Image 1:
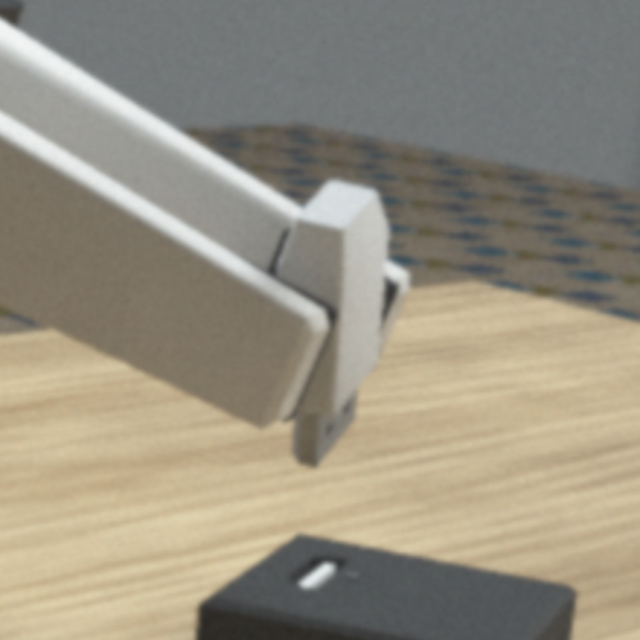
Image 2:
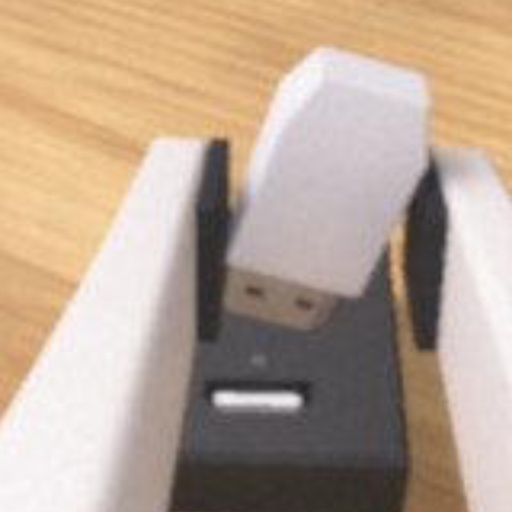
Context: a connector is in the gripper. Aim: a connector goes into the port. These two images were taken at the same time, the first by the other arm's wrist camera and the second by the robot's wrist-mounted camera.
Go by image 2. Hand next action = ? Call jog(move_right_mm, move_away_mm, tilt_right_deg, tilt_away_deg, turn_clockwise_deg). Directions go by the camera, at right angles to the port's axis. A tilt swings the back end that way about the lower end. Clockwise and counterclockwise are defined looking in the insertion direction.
jog(-1.3, 0.6, -17, -5, -1)
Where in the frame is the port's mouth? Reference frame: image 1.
x=316, y=570
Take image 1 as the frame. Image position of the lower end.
x=320, y=440
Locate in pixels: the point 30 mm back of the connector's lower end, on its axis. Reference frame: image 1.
x=334, y=243
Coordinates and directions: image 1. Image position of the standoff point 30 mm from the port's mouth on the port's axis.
x=335, y=359
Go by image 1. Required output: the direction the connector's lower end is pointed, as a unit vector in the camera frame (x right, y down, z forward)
[-0.03, 0.80, 0.59]
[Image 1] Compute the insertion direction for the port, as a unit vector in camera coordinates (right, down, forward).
[-0.07, 0.94, 0.32]
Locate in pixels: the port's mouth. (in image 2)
x=257, y=395
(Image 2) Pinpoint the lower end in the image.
x=269, y=308
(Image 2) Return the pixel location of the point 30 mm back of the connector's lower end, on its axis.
x=355, y=117
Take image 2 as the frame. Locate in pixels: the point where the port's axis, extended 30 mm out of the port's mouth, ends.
x=258, y=241
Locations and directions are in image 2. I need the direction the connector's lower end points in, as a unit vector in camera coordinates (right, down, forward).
[-0.30, 0.79, 0.54]
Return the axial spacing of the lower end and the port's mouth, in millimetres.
19 mm
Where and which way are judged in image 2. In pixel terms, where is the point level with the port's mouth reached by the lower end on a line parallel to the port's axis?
x=267, y=399
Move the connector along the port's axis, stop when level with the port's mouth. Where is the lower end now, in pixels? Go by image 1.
x=309, y=572
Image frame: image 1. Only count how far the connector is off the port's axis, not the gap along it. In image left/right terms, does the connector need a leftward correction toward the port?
No
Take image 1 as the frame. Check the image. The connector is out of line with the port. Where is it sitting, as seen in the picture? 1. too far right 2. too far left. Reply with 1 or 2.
2
